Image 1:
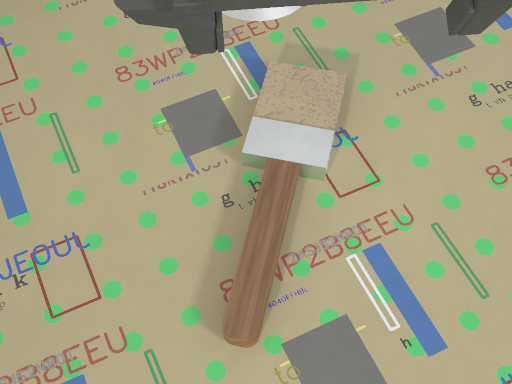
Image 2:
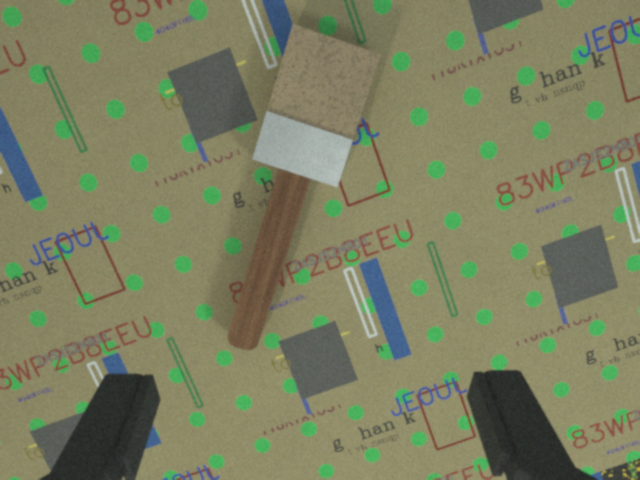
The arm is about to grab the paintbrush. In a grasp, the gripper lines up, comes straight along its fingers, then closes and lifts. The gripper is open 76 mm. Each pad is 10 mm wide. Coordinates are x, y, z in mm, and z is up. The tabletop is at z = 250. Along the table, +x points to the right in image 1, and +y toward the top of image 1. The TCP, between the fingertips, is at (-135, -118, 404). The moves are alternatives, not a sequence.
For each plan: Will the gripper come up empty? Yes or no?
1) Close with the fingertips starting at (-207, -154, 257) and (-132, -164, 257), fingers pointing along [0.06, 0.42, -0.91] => No
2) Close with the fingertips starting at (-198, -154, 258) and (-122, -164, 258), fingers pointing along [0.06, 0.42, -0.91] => No
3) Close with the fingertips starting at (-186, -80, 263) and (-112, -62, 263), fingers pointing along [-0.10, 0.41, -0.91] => Yes
